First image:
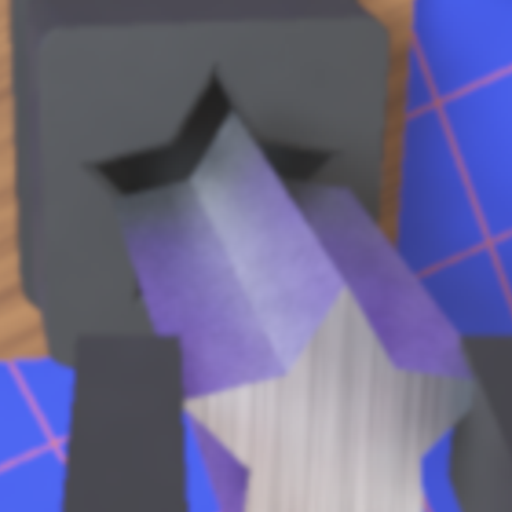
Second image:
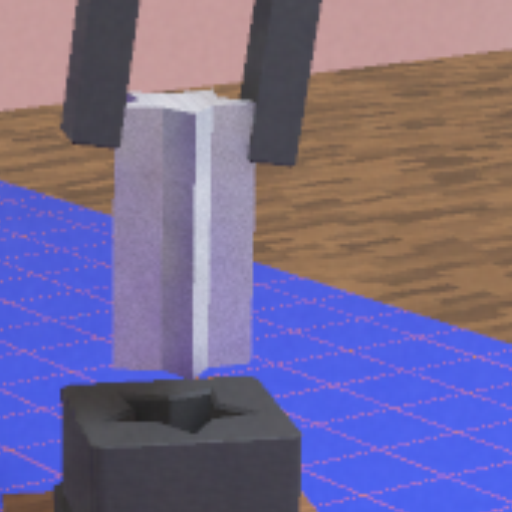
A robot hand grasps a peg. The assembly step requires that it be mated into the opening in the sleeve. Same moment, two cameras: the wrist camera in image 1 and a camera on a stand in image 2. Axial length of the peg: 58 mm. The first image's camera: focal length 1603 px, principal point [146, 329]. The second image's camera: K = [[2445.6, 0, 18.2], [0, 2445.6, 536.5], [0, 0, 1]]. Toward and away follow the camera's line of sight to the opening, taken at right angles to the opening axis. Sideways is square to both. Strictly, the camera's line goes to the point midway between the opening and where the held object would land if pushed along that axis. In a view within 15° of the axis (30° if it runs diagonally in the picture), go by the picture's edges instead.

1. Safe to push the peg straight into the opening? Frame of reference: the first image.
Yes. It's lined up and straight, so guide it straight in.
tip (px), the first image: [230, 231]
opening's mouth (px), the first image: [214, 199]
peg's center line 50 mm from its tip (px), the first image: [318, 402]
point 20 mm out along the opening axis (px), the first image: [243, 252]
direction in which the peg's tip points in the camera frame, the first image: [-0.13, -0.40, 0.90]
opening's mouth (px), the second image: [177, 409]
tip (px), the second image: [177, 360]
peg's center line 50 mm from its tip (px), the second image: [180, 137]
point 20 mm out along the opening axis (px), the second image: [178, 322]
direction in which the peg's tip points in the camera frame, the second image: [0.01, 0.94, 0.34]
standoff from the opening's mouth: 11.3 mm
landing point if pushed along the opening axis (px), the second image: [177, 408]
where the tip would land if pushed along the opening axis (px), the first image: [214, 202]
